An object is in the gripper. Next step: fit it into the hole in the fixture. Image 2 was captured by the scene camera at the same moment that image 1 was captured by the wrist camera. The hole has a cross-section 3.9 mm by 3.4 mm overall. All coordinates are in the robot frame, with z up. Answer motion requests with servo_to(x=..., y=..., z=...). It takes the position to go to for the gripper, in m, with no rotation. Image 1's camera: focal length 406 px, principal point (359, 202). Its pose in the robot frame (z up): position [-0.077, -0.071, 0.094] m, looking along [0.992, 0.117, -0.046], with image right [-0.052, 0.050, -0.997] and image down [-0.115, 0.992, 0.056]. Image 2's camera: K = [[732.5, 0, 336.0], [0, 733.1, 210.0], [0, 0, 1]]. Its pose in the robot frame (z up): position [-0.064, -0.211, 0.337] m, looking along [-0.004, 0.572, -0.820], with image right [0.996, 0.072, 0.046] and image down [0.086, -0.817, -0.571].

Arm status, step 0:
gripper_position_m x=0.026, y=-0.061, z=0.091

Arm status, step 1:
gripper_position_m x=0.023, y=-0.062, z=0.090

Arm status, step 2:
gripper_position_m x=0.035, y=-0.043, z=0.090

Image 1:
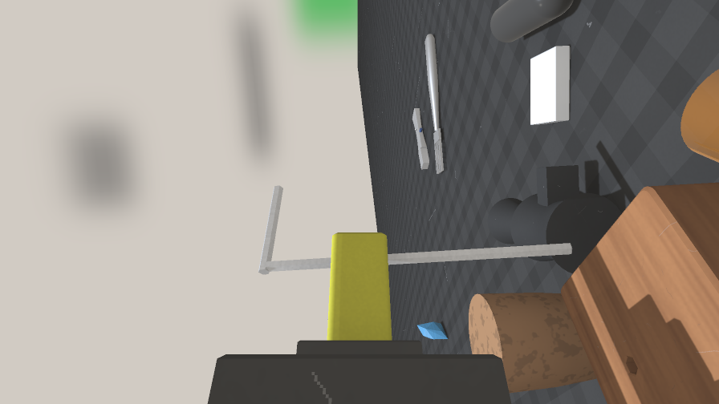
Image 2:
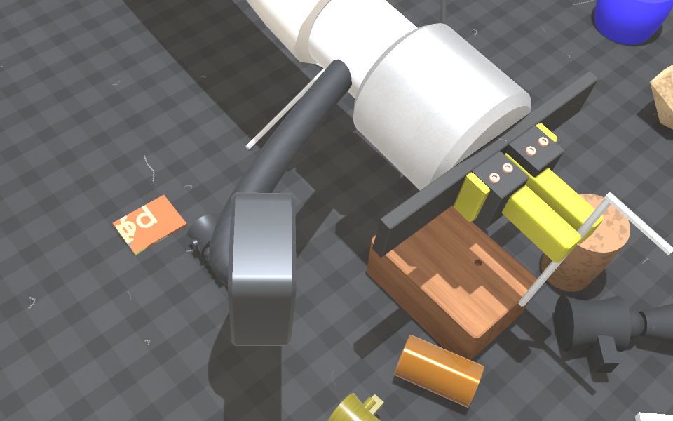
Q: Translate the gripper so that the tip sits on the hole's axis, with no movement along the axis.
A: servo_to(x=0.016, y=-0.020, z=0.090)
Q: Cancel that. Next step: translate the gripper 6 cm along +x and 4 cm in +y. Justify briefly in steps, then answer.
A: Now at x=0.035, y=-0.043, z=0.090
Move by x=0.060, y=0.040, z=0.000
x: 0.035 + 0.060 = 0.095
y: -0.043 + 0.040 = -0.003
z: 0.090 + 0.000 = 0.090
Answer: servo_to(x=0.095, y=-0.003, z=0.090)
